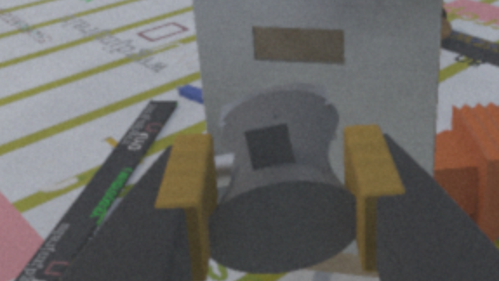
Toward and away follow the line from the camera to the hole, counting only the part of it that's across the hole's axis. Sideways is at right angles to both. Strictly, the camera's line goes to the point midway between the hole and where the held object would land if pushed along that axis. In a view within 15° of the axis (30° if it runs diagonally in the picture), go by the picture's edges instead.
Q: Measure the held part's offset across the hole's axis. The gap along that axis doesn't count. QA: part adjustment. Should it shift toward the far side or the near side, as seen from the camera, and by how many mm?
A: Near side, 2.3 mm
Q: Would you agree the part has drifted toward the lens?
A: No
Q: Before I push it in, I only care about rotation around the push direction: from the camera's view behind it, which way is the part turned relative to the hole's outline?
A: Counterclockwise
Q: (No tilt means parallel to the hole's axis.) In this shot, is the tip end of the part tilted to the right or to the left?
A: It's tilted to the left.
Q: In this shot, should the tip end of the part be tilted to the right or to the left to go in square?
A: It should be tilted to the right.
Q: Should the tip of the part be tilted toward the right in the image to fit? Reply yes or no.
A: yes
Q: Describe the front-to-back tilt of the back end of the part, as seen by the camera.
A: Leaning toward the camera
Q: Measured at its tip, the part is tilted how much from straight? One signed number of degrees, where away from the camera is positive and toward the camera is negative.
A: +12°
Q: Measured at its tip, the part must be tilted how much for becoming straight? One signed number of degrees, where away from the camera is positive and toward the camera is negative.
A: -12°
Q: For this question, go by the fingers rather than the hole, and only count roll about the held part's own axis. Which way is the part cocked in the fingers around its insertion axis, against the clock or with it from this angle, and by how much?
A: Against the clock, 9°
